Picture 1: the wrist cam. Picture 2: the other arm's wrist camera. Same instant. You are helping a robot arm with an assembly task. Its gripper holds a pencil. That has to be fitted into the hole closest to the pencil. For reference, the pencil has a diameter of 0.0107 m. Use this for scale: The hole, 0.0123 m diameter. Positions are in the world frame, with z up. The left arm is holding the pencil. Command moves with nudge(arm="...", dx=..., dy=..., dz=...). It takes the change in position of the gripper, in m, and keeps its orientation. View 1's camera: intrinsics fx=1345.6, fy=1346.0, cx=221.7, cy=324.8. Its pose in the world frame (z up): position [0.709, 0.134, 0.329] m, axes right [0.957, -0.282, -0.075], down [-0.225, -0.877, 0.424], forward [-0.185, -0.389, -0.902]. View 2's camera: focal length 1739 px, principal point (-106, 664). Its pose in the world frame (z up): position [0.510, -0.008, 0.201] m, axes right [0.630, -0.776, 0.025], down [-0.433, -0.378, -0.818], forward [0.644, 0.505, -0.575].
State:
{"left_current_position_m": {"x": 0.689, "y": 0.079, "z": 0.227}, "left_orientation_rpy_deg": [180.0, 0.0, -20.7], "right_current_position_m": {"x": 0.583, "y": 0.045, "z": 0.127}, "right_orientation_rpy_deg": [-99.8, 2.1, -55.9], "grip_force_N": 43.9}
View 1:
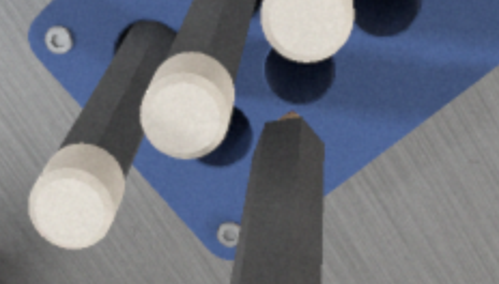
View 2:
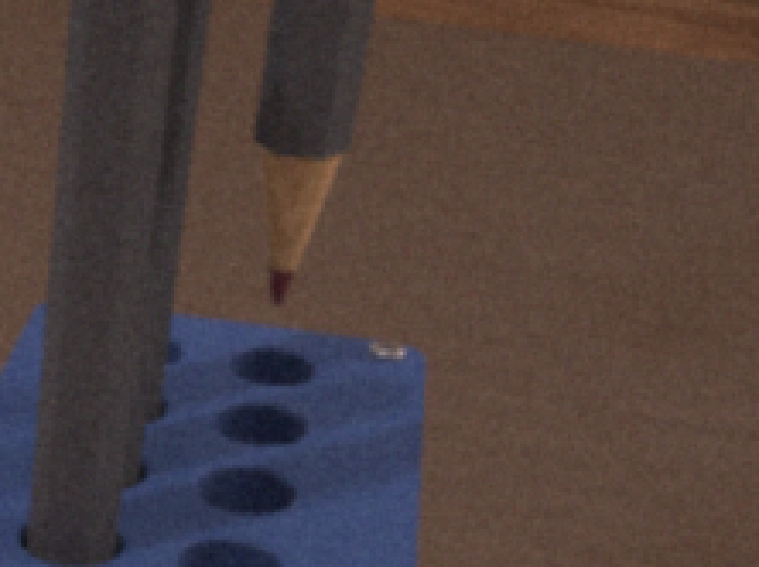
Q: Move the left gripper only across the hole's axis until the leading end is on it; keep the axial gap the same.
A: nudge(arm="left", dx=0.001, dy=0.000, dz=0.000)
